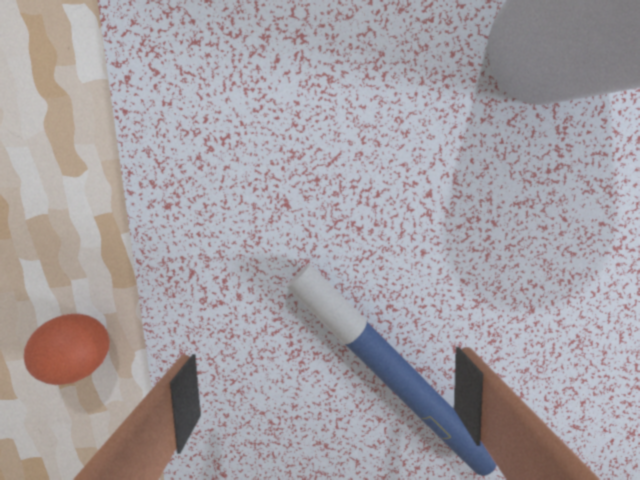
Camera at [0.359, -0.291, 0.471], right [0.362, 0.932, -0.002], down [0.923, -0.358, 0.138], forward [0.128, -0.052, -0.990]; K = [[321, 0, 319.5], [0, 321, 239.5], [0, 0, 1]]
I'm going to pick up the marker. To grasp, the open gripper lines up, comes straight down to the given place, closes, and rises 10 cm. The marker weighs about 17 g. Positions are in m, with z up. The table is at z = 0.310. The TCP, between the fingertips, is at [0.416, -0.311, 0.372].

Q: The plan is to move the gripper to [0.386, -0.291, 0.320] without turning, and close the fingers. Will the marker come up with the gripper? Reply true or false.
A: false

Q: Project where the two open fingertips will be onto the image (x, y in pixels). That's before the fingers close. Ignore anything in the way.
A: [252, 252] and [430, 246]

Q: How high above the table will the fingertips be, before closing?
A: 0.010 m

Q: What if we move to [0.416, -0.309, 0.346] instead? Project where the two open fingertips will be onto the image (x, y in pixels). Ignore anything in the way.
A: [227, 346] and [434, 340]

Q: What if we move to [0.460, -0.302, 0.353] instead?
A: [280, 442] and [489, 436]
